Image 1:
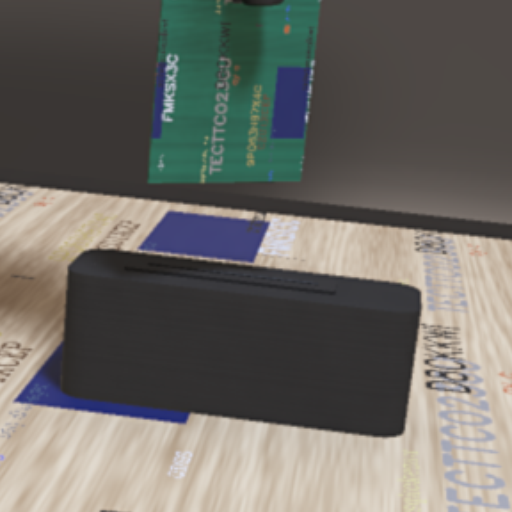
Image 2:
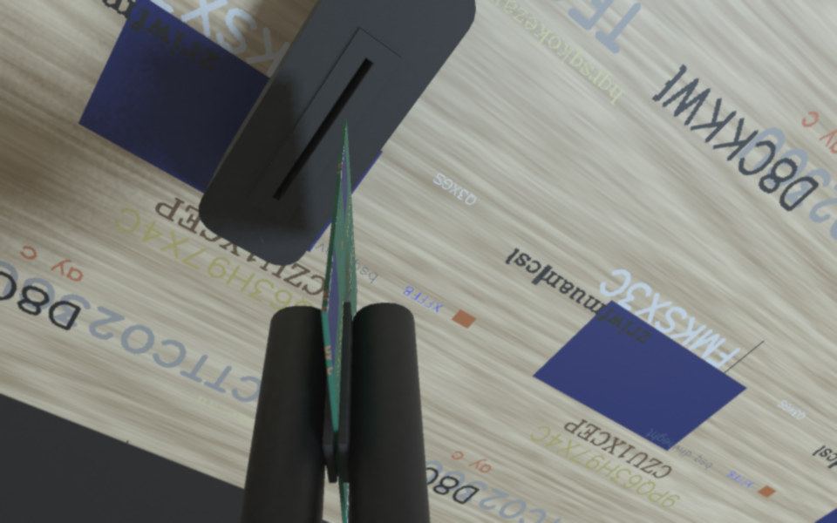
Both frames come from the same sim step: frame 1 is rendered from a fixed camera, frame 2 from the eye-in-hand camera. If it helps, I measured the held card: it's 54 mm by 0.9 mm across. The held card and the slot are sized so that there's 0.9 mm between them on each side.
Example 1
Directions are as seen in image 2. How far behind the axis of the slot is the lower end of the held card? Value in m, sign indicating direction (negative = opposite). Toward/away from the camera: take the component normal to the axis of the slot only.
0.009

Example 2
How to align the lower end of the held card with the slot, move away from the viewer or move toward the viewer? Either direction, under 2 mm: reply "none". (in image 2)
Toward

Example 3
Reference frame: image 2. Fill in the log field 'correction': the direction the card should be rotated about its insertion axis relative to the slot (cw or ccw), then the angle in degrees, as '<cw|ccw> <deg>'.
cw 36
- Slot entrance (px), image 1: [231, 273]
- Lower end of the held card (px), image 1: [226, 182]
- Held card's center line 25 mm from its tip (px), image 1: [233, 100]
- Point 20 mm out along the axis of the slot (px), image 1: [237, 213]
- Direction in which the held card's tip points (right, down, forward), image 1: [-0.08, 0.95, 0.30]
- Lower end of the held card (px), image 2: [350, 210]
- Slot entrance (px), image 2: [320, 133]
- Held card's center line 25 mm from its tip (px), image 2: [348, 256]
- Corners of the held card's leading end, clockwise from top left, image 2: [343, 123], [347, 123], [357, 285], [354, 285]
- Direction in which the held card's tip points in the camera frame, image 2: [-0.05, -0.53, 0.85]
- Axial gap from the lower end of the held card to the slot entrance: 0.032 m
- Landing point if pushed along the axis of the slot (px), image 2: [353, 166]
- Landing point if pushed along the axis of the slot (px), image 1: [216, 283]
